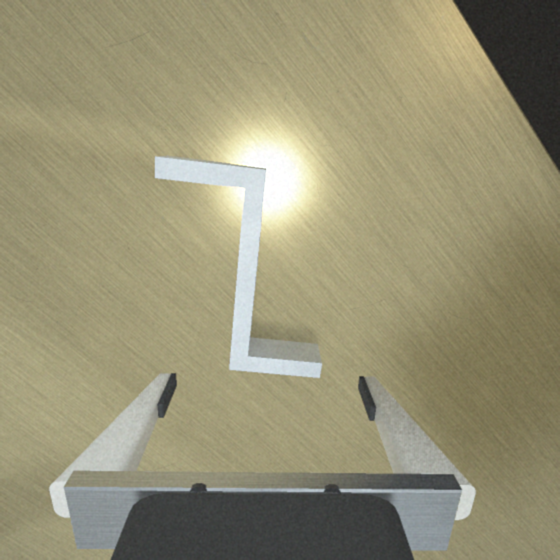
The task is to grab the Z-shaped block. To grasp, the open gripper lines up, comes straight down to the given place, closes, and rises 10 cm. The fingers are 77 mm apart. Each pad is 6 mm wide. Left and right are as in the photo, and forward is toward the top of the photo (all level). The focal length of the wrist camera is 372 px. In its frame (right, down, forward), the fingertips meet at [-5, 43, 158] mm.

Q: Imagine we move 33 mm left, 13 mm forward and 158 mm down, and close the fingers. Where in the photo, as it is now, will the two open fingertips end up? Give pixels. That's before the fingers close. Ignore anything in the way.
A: [182, 251] and [277, 254]

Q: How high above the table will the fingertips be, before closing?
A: 12 mm

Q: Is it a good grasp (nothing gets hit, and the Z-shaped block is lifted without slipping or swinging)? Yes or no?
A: Yes
